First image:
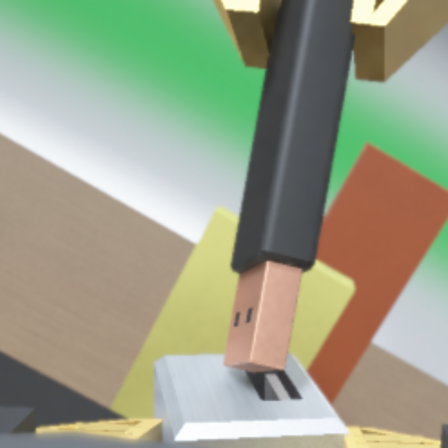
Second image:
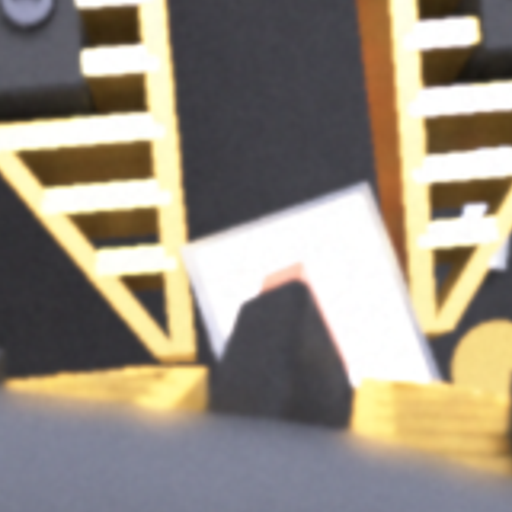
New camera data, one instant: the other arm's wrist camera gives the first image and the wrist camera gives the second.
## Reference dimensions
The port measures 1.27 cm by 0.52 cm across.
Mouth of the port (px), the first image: (271,381)
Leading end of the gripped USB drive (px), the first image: (252,367)
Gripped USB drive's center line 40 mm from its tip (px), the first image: (310,44)
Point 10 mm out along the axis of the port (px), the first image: (275,303)
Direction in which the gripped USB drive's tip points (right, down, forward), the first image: [-0.18, 0.98, -0.02]
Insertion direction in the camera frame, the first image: [-0.04, 0.92, 0.39]
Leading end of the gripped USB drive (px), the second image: (307,320)
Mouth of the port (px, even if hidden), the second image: (285,353)
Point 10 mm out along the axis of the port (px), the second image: (287,338)
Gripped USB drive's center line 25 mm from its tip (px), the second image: (292,406)
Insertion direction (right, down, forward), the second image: [0.00, 0.12, 0.99]
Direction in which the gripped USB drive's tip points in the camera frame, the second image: [0.08, -0.32, 0.95]
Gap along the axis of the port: 0.003 m
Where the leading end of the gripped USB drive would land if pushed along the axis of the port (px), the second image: (306,325)
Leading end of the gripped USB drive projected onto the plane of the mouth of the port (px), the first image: (251,388)

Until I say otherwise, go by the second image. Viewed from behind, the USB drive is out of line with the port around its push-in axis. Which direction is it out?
Counterclockwise

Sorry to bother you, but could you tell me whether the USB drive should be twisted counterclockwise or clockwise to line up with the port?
Clockwise

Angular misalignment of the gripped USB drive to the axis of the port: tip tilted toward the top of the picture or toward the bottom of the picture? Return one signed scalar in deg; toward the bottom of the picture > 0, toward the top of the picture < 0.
-25

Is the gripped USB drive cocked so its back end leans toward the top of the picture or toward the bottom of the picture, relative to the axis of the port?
Down

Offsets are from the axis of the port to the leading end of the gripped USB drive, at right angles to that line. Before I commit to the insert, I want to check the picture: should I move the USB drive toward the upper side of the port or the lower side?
Move it toward the lower side in the picture.

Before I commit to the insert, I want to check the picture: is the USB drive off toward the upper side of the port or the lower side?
It's off toward the upper side in the picture.

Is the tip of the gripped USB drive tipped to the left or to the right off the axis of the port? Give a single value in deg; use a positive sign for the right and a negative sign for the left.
4

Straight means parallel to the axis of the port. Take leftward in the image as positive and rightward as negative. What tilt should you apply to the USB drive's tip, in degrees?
4°
